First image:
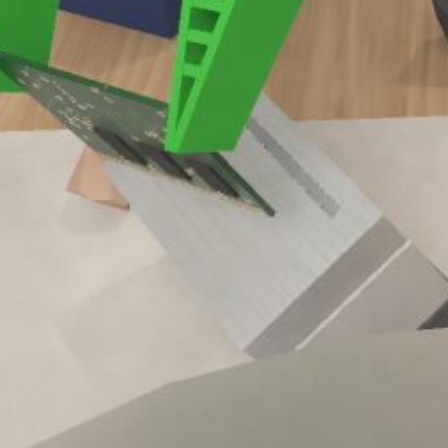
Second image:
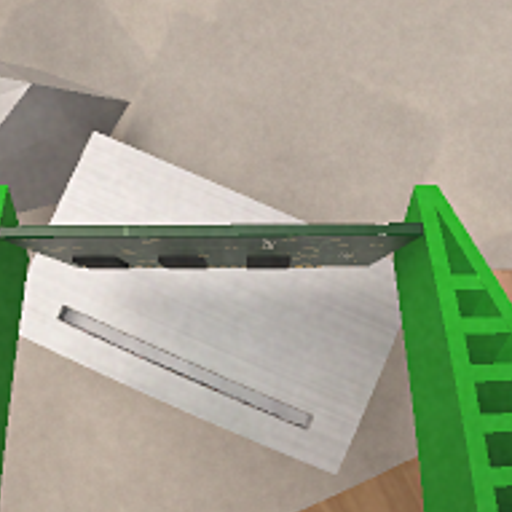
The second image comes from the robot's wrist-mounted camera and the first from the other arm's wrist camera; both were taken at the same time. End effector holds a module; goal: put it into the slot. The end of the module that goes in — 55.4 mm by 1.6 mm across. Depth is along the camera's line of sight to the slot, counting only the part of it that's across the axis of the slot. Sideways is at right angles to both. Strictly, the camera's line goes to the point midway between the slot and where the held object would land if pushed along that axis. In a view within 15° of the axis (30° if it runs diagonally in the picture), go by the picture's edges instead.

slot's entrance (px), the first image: (273, 147)
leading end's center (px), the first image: (184, 183)
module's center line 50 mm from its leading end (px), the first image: (72, 78)
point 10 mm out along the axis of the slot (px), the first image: (254, 128)
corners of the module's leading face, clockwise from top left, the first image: (106, 152), (273, 211), (270, 217), (103, 157)
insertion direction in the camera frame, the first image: [0.41, 0.45, 0.79]
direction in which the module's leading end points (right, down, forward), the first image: [0.36, 0.45, 0.82]
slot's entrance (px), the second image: (184, 368)
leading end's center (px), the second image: (222, 264)
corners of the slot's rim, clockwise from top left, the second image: (63, 306), (312, 416), (307, 428), (58, 318)
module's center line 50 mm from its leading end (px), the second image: (207, 231)
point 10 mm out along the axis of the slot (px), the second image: (182, 370)
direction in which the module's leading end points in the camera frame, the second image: [0.05, 0.14, 0.99]
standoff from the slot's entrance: 14.8 mm
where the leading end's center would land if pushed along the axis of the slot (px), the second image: (221, 270)
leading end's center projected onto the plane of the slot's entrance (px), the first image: (214, 208)

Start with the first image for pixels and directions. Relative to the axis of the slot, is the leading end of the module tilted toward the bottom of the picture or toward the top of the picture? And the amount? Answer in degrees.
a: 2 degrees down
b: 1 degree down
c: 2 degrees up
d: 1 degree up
a

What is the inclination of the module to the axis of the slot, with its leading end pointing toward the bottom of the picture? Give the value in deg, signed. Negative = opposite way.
+2

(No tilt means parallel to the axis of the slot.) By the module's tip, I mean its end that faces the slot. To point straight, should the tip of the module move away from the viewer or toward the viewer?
toward

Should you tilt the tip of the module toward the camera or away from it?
toward

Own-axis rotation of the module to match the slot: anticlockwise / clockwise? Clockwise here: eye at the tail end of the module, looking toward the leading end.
clockwise

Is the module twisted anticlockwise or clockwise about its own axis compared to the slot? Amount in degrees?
anticlockwise, 24 degrees

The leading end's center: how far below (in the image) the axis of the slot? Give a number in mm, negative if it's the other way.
+21.7

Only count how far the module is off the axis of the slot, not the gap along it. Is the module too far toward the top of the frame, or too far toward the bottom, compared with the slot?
Too far toward the bottom
